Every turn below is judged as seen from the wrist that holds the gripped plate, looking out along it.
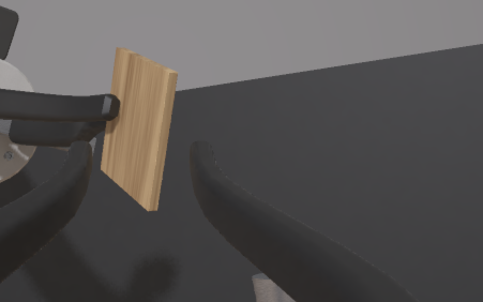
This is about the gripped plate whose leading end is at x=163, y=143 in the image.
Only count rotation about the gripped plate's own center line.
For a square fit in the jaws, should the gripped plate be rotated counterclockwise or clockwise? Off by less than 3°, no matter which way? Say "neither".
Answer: counterclockwise
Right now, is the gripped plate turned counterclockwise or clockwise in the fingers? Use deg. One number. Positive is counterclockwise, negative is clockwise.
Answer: -16
